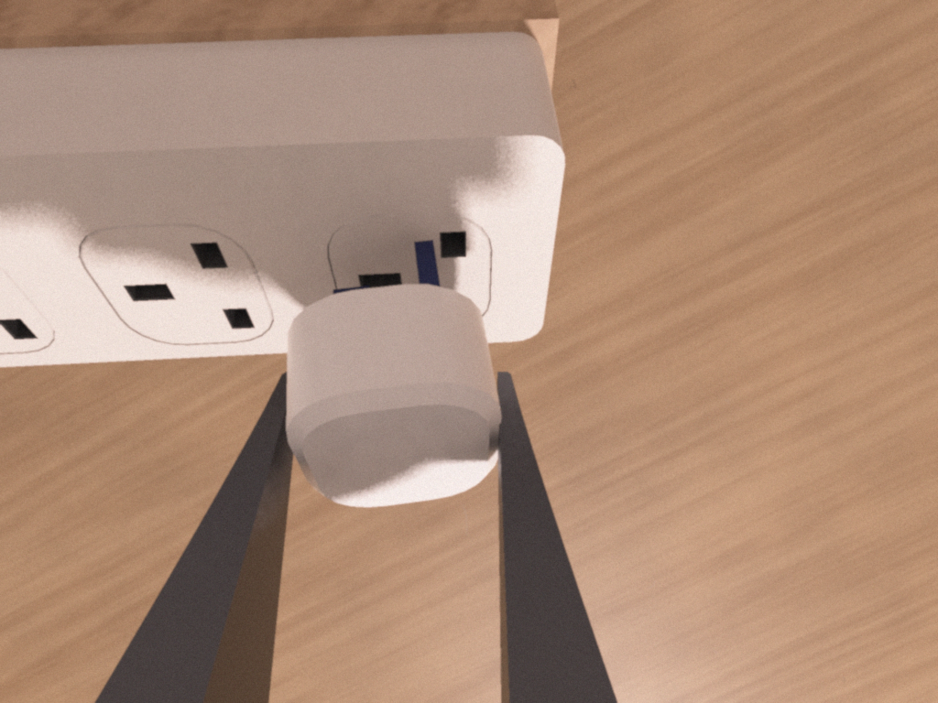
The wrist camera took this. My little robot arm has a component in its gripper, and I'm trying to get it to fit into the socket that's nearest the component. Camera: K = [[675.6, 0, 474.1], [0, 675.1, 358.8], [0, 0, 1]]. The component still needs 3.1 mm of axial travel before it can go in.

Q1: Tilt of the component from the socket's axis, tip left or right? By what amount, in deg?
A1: left, 5°
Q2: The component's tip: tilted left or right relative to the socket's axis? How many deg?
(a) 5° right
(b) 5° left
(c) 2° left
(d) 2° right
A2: b
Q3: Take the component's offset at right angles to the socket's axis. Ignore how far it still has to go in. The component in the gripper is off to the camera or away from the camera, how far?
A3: To the camera, 0.8 mm.
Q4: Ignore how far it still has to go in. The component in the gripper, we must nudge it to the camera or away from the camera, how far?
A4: Away from the camera, 0.8 mm.
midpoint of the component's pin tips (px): (385, 288)
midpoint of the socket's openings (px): (413, 280)
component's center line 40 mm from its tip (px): (399, 445)
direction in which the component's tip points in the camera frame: [-0.14, -0.82, 0.56]
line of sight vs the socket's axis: 49°
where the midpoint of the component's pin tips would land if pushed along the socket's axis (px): (385, 277)
